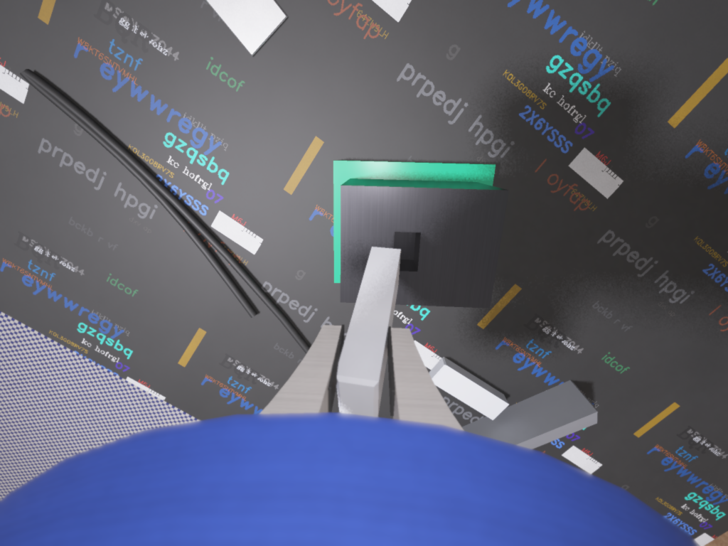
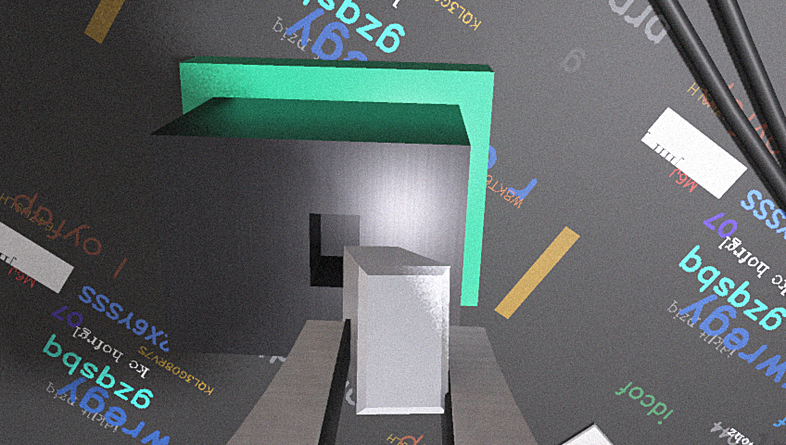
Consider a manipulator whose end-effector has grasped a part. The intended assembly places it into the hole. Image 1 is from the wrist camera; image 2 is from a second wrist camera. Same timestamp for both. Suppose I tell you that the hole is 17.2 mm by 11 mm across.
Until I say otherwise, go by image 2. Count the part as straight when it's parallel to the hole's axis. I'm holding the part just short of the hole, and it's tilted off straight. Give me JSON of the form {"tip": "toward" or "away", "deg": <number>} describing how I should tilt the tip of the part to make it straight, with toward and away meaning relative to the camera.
{"tip": "toward", "deg": 20.9}
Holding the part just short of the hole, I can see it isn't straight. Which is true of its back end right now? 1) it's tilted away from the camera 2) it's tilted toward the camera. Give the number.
2
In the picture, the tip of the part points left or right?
left
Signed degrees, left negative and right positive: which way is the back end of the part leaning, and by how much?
+3.3°
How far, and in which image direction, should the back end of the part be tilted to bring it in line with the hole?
3.3° to the left
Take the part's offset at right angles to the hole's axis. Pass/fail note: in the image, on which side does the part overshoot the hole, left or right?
Right
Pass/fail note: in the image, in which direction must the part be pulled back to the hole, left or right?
Left
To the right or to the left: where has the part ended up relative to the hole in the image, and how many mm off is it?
To the right, 8.8 mm
